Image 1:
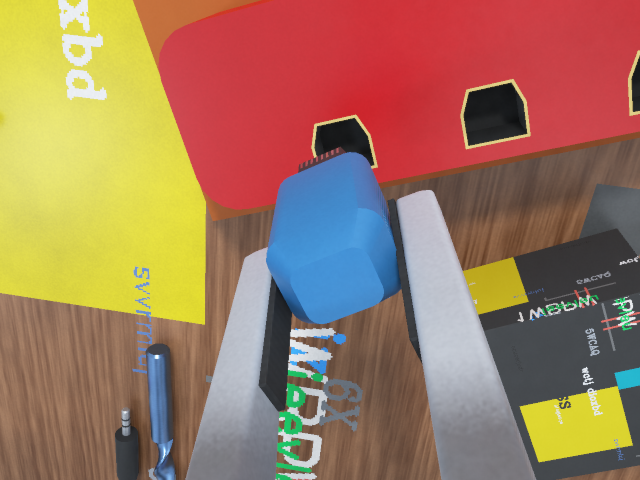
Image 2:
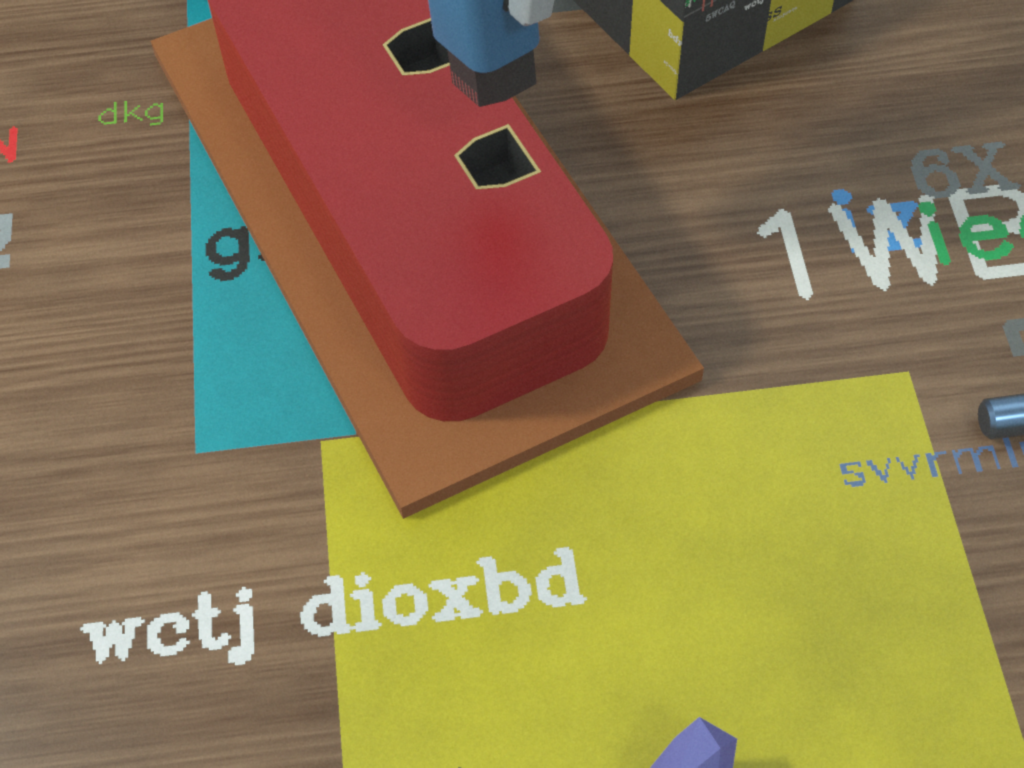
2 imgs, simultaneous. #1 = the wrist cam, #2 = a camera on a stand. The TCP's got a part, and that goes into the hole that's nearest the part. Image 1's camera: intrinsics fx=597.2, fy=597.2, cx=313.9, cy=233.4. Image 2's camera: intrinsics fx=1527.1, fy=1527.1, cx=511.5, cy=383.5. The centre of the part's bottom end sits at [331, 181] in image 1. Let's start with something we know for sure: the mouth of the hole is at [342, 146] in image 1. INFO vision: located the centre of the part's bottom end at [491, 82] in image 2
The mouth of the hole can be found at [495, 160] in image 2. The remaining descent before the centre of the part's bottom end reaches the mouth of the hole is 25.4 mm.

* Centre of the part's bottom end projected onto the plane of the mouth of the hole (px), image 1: [341, 146]
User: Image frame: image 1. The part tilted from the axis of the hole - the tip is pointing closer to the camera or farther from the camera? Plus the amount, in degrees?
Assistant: 4° farther
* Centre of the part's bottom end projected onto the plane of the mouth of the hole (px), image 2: [495, 160]
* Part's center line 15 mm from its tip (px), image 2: [484, 25]
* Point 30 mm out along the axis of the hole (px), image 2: [490, 66]
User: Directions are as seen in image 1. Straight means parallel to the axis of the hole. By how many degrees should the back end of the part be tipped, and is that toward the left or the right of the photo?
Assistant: 6°, toward the left.
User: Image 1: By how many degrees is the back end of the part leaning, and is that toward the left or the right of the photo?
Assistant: 6°, toward the right.
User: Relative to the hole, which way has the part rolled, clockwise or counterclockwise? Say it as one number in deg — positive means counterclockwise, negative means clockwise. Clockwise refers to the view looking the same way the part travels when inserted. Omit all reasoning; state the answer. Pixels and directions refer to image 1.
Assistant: 9
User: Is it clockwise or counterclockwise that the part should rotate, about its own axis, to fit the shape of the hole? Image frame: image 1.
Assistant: Clockwise
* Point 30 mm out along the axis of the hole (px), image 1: [329, 189]
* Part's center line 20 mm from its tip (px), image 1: [333, 215]
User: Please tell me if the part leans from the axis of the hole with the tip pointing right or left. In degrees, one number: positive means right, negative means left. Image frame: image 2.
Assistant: 3
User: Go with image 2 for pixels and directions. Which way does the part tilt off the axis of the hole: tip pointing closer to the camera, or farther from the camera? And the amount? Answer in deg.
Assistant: 7° closer
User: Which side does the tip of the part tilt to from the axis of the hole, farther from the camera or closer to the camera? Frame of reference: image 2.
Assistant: Closer
